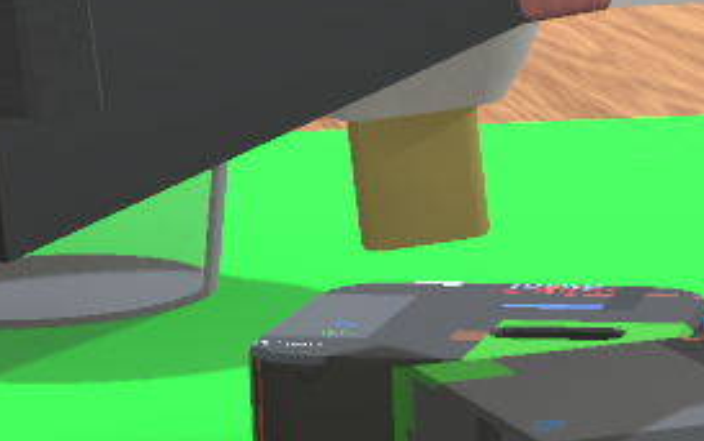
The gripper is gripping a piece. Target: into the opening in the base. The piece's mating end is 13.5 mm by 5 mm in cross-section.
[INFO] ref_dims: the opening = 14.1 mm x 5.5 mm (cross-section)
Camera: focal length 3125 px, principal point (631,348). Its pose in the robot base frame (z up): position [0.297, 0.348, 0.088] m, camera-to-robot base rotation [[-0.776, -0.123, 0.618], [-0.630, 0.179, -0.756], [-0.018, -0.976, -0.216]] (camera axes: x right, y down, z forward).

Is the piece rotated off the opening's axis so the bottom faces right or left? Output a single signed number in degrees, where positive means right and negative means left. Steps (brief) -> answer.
Bottom at (426,241)
10 mm back along its center line: (415,145)
If it were straight, that would be at (423,145)
The difference has a component of 8.1 px left
At about 9.77 px/mm, that's 8.1 / 9.77 = 0.8 mm
Its back end leans asin(0.8 / 10) = 5° that way, so its bottom points right
=> 5
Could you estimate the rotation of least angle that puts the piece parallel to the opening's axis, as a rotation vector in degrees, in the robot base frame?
[1, -5, 0]
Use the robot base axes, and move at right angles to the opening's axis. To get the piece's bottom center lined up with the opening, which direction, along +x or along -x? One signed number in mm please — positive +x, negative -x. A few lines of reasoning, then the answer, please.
Move right ≈ 13.5 mm, along [-0.74, -0.67, 0.00]
Move farther from the camera ≈ 10.4 mm, along [0.67, -0.74, 0.00]
x: 13.5 × -0.74 + 10.4 × 0.67 = -3.0 mm
=> -3.0
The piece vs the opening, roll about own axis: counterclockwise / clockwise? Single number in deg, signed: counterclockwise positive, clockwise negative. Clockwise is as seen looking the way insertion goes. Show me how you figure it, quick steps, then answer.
Across its bottom, its midline runs from (366,251) to (485,232)
Matched to the opening, that would run from (366,246) to (486,237)
So it's rolled about 31° counterclockwise
=> 31
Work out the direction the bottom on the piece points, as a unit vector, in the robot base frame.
[-0.09, -0.03, -1.00]
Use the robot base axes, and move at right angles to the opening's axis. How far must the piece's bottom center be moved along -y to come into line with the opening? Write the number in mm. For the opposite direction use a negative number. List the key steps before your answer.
Move right ≈ 13.5 mm, along [-0.74, -0.67, 0.00]
Move farther from the camera ≈ 10.4 mm, along [0.67, -0.74, 0.00]
y: 13.5 × -0.67 + 10.4 × -0.74 = -16.7 mm
=> 16.7
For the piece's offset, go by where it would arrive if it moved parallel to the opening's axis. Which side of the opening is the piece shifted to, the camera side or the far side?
The camera side, 10.4 mm.
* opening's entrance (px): (557,333)
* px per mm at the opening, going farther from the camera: 2.0
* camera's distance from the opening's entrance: 33.6 cm
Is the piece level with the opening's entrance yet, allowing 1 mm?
no
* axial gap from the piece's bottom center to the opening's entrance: 12.2 mm
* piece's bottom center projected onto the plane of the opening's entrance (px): (430,357)
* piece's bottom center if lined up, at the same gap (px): (554,220)
